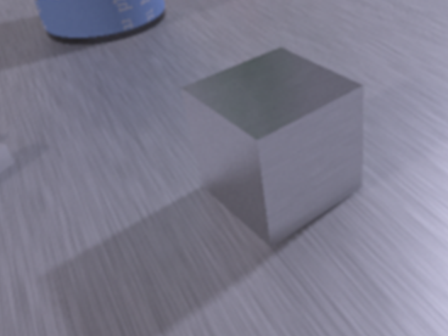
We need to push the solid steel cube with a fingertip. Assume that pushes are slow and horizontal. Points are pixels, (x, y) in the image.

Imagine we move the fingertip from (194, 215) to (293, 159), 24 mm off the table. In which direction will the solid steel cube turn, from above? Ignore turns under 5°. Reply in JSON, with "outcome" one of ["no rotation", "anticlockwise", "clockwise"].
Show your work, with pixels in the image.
In the image, it goes mostly right.
The center of mass is at (276, 139). Projected to the push's height, it's at (275, 130).
The push's line passes below the center of mass.
Pushing right, below the center of mass, turns it counterclockwise.
Answer: {"outcome": "anticlockwise"}
